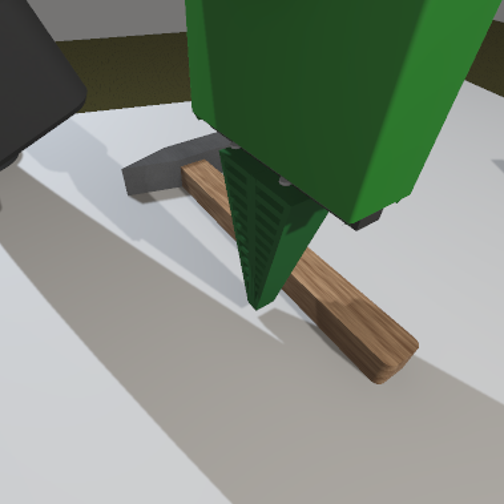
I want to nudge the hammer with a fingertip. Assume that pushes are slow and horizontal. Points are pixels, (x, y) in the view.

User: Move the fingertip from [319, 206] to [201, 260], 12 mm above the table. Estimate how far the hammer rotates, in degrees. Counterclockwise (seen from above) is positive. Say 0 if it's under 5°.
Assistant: -33
